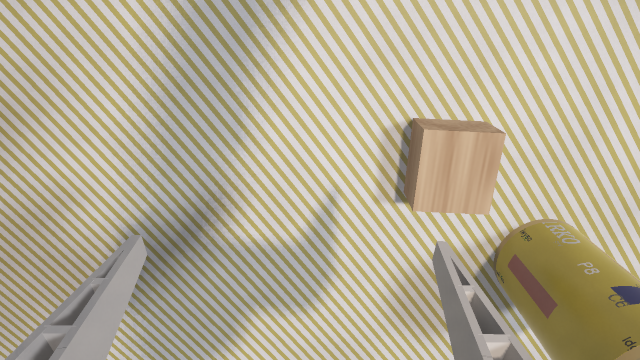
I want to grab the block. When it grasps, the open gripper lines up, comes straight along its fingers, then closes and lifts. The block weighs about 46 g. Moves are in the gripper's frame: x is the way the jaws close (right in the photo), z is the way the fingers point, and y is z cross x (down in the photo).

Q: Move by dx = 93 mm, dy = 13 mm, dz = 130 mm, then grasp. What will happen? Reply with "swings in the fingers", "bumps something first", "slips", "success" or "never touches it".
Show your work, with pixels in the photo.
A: Open fingertips: [376, 112] and [536, 115]
Their height above the table: 12 mm
Way in: clear.
The fingers overlap it by 21 mm from their tips.
Width at the pads: 47 mm
Once gripped, the pads press on it head-on.
Weight: about 46 g
Center of mass: [450, 165]
The pads can hold that.
Answer: success

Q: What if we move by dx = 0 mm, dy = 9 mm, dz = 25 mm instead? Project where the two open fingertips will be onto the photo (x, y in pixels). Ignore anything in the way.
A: [172, 217] and [416, 222]

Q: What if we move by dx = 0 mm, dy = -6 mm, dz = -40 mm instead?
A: [81, 339] and [472, 347]

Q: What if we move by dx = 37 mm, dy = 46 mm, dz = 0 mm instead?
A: [262, 329] and [505, 334]

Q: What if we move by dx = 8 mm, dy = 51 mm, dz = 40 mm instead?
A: [215, 262] and [415, 266]

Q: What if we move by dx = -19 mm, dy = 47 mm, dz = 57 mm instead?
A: [168, 231] and [357, 234]

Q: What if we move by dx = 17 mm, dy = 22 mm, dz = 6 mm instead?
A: [207, 276] and [463, 281]

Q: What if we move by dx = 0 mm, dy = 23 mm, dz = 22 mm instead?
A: [176, 247] and [413, 251]
